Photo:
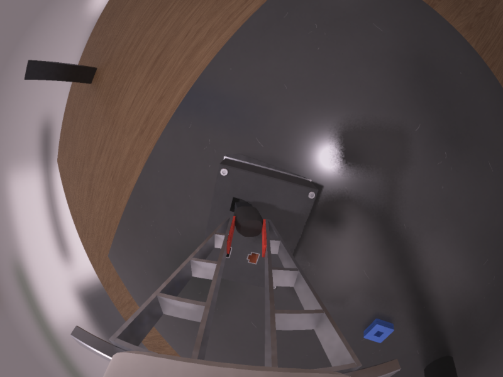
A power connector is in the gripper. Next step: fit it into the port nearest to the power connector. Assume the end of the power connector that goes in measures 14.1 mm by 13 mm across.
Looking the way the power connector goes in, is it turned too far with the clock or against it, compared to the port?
Against it
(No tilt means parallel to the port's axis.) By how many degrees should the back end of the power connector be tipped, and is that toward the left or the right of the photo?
14°, toward the left.
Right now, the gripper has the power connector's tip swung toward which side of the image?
Left
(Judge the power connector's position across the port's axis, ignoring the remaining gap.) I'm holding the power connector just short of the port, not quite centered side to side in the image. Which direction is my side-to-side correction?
Leftward.
